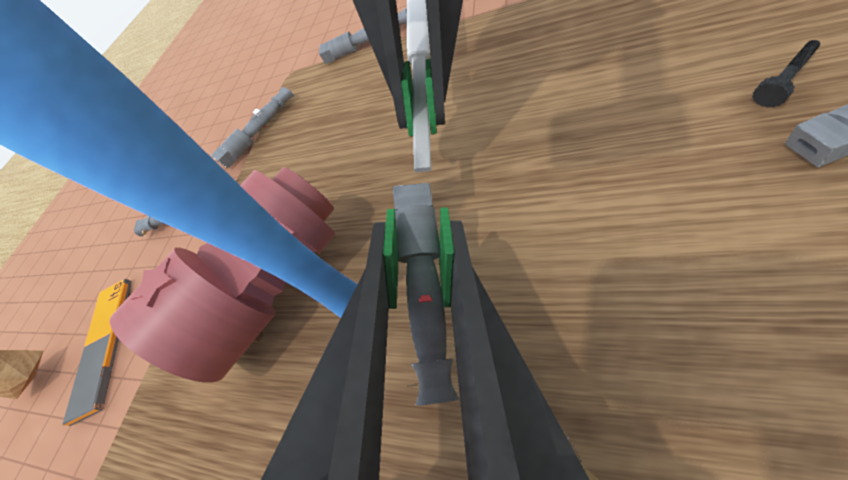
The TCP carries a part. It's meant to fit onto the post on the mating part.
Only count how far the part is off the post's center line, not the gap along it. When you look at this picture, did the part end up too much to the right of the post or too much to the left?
left

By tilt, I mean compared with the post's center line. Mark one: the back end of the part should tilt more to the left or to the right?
left

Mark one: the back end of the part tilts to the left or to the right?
right

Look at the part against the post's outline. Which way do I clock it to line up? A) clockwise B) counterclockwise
B

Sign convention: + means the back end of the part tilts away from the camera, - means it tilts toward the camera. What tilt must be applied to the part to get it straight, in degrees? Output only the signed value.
-10

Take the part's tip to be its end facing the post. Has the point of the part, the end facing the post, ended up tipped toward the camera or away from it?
Toward the camera

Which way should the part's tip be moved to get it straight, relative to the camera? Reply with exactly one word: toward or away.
away
